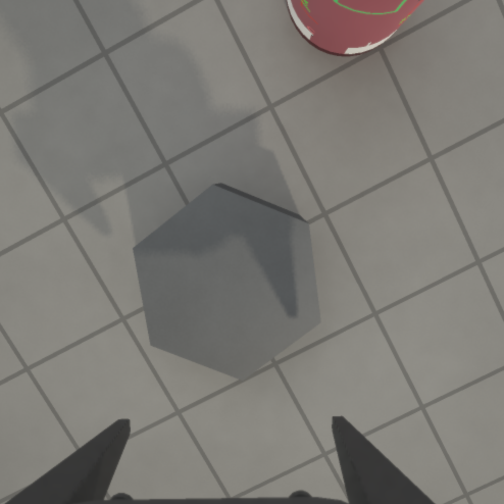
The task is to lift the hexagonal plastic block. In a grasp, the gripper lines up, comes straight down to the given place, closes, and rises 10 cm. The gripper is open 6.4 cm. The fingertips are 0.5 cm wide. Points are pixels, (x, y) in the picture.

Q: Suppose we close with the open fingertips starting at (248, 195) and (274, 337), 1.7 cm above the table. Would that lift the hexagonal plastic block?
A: No
